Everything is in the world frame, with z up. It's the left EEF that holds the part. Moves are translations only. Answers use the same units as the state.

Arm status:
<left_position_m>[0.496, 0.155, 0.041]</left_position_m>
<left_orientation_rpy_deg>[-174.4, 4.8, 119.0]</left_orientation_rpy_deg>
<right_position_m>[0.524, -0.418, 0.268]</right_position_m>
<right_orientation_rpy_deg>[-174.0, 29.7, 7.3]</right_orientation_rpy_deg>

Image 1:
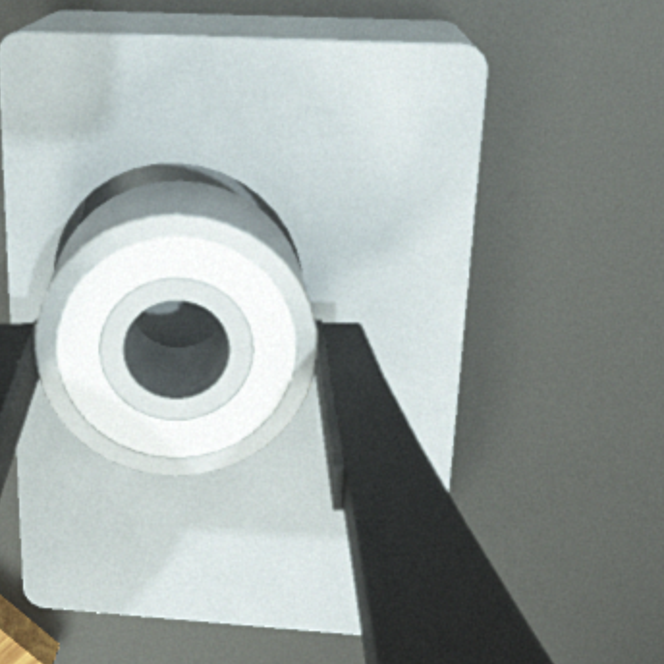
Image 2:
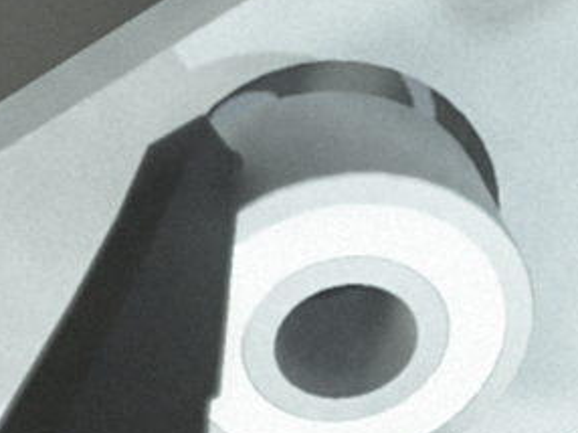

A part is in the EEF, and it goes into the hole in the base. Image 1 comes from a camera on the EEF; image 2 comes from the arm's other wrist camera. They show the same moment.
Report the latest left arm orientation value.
[-174.4, 4.8, 119.0]
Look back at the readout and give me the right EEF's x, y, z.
[0.524, -0.418, 0.268]
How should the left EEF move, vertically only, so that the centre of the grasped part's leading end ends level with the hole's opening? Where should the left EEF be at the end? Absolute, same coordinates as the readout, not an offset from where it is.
[0.496, 0.155, 0.038]
